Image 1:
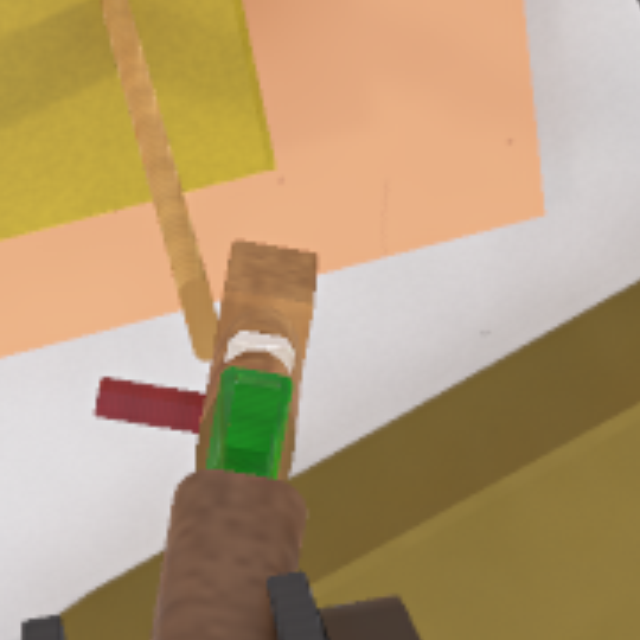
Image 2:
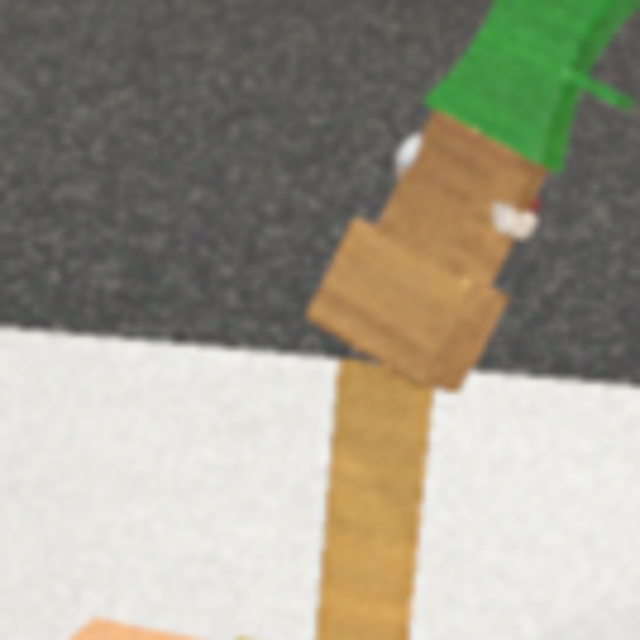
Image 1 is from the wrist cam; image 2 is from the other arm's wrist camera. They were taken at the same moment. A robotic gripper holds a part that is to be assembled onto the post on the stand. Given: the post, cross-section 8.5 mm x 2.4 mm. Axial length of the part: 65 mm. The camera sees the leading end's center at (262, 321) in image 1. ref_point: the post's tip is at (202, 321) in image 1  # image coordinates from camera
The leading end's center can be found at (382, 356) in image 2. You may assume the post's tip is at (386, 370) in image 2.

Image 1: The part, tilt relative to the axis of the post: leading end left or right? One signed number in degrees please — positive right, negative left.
11

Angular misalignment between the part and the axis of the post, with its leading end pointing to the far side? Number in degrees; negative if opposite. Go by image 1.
19

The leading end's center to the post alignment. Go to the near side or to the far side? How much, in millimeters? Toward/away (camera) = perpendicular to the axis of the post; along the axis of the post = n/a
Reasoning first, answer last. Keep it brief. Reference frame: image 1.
Image 1: leading end at (262, 321), post at (202, 321)
Image 2: leading end at (382, 356), post at (386, 370)
Let g be the gap along the axis, d the offset away from image 1's camera, and s the offset to the right in image 1
s ≈ 4.3 mm
In image 1 it looks 1.2 mm out along the axis: 0.68 g + 0.73 d - 0.01 s = 1.2
In image 2 it looks -0.4 mm across the axis (right is positive): -0.97 d - 0.24 s = -0.4
Solving: g = 2.5 mm, d = -0.7 mm
Answer: 0.7 mm to the far side

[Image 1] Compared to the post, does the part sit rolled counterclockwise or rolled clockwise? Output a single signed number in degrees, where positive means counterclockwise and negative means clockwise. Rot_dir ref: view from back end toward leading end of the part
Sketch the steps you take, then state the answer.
Across its leading end, its midline runs from (220, 313) to (305, 328)
Matched to the post, that would run from (220, 327) to (305, 315)
So it's rolled about 19° clockwise
Answer: -19
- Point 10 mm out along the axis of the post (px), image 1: (227, 413)
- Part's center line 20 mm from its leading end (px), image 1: (244, 454)
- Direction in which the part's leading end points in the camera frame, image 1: [0.07, -0.45, 0.89]
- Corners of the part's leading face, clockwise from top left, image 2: (303, 316), (346, 325), (460, 396), (420, 389)
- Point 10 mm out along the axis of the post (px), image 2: (396, 253)
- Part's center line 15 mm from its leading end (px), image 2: (465, 189)
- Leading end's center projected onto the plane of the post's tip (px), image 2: (379, 386)
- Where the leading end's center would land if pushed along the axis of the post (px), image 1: (256, 298)

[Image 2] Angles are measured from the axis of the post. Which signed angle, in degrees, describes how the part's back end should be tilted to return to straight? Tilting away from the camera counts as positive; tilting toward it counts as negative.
-7°

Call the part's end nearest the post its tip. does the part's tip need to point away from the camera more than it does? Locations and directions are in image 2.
yes
